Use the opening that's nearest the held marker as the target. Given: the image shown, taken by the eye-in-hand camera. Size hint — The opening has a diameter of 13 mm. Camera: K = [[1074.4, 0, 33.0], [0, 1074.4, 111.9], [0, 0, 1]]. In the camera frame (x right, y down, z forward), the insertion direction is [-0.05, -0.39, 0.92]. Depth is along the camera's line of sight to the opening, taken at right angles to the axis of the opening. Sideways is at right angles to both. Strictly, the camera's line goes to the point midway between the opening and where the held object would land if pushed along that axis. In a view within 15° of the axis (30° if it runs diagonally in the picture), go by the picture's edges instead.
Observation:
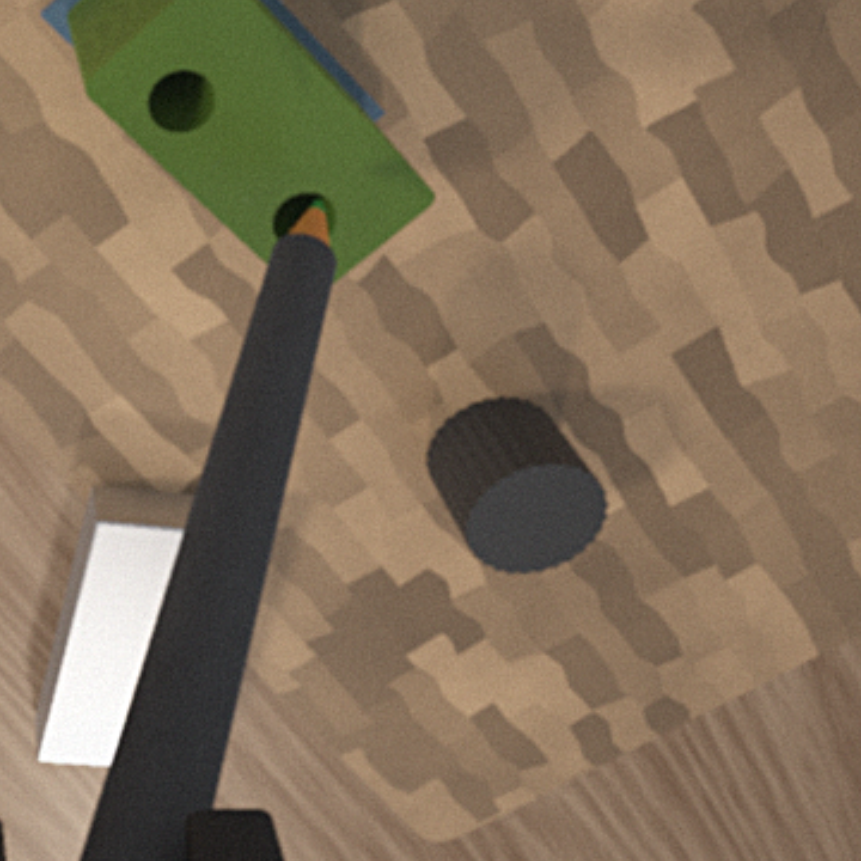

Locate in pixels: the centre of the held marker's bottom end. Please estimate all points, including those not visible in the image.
[319, 202]

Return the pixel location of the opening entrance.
[304, 221]

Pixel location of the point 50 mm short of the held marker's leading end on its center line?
[270, 381]

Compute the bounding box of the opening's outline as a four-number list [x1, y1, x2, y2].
[272, 192, 336, 249]

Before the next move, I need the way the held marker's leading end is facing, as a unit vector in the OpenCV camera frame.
[0.36, -0.47, 0.80]

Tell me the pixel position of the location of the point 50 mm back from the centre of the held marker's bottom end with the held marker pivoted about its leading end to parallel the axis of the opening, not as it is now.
[421, 364]

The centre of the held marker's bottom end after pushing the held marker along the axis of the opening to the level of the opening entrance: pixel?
[304, 179]

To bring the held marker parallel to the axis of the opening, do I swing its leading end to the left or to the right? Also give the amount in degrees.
left, 24 degrees

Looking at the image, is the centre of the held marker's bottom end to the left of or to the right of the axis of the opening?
right

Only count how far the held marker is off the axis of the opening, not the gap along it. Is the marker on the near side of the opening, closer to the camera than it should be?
Yes

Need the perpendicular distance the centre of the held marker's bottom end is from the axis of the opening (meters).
0.0094 m
